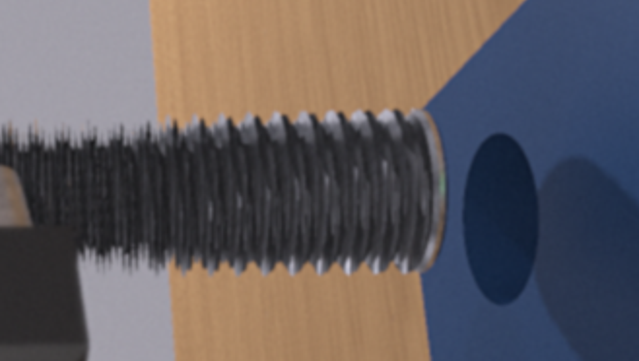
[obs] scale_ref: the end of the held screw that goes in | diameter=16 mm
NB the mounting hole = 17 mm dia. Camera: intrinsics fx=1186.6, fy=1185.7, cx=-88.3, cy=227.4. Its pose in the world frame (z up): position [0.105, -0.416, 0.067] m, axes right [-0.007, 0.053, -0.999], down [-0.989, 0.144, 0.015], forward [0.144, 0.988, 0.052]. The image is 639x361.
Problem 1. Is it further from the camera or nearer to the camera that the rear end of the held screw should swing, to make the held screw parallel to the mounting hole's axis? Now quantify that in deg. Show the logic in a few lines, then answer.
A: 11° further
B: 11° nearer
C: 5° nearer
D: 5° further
If it were straight, the held screw would be seen about 70° from end-on
It's seen about 75° from end-on
Its rear end leans 75 - 70 = 5° further from the camera, so its leading end points nearer to the camera
Answer: C
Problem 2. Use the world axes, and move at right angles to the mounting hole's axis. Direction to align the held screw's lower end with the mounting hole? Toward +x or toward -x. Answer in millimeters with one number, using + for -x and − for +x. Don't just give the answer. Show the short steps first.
Move toward the bottom of the picture ≈ 2.8 mm, along [-0.99, 0.16, 0.00]
Move further from the camera ≈ 5.6 mm, along [0.16, 0.99, 0.00]
x: 2.8 × -0.99 + 5.6 × 0.16 = -1.9 mm
Answer: 1.9
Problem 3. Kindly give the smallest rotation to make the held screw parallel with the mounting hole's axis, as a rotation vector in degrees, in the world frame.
[5, -1, 0]
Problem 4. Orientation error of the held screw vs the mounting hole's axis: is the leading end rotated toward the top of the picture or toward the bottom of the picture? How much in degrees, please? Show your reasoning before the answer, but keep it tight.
Leading end at (424, 190)
30 mm back along its center line: (101, 197)
If it were straight, that would be at (103, 195)
The difference has a component of 1.1 px toward the bottom of the picture
At about 10.37 px/mm, that's 1.1 / 10.37 = 0.1 mm
Its rear end leans asin(0.1 / 30) = 0° that way
Answer: 0°
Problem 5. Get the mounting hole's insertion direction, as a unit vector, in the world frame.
[0.00, 0.00, -1.00]
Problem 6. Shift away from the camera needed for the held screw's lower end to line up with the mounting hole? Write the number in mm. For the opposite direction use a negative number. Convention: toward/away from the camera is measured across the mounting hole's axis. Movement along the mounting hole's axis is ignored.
5.6
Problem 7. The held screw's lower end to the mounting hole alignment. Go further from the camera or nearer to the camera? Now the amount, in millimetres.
further, 5.6 mm
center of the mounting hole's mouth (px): (498, 219)
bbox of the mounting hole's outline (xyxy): [462, 132, 539, 305]
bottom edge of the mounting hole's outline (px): (498, 305)
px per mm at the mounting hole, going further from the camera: 4.5
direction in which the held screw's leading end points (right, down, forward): [0.99, -0.02, -0.14]
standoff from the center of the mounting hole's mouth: 9.1 mm
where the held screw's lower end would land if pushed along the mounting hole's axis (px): (524, 189)
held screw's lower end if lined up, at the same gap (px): (403, 220)
